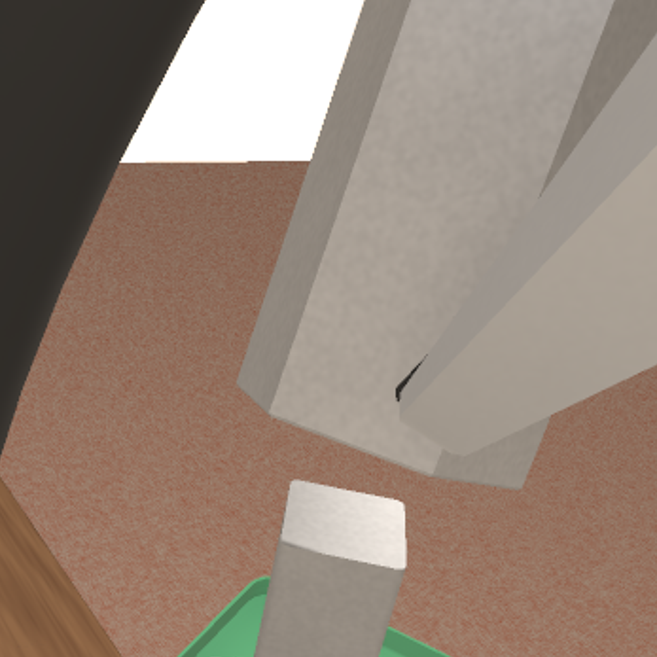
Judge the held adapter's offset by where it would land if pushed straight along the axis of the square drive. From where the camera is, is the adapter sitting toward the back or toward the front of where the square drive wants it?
front

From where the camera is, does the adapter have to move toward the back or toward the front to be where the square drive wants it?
back

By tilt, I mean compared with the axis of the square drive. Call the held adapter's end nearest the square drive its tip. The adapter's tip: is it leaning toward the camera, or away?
toward

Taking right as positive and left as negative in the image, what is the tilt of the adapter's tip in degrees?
-5.7°

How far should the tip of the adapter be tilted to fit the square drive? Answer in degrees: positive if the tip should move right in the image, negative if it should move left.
+5.7°

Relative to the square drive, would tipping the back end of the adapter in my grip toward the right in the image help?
No
